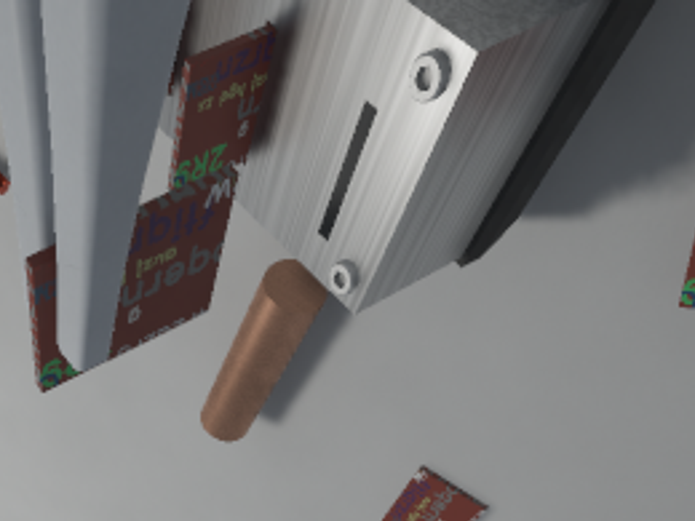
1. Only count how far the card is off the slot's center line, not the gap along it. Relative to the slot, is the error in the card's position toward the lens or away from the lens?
Toward the lens

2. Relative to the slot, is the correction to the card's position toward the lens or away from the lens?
Away from the lens

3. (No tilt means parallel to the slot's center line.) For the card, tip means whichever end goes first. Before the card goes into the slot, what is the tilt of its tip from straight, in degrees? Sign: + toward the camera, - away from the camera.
+4°

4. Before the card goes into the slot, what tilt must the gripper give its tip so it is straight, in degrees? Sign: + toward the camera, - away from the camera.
-4°
